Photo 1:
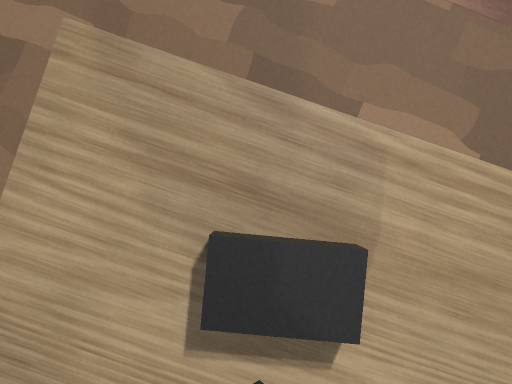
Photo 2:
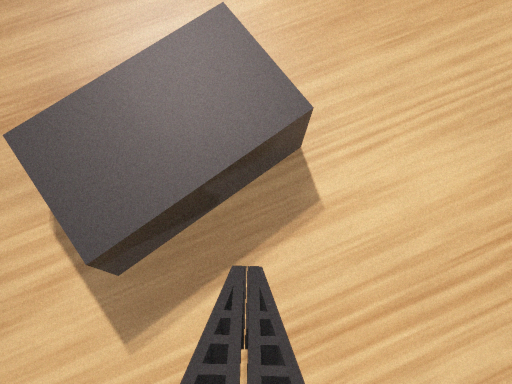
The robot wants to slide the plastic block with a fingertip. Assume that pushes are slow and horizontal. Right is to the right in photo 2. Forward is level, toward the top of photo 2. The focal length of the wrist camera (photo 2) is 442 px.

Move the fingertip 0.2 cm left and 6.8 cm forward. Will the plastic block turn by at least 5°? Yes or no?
Yes

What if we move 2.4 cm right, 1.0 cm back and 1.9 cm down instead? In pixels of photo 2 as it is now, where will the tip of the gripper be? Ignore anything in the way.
(311, 307)

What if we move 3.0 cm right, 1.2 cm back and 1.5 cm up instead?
(348, 312)

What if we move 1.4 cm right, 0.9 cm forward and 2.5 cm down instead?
(282, 258)
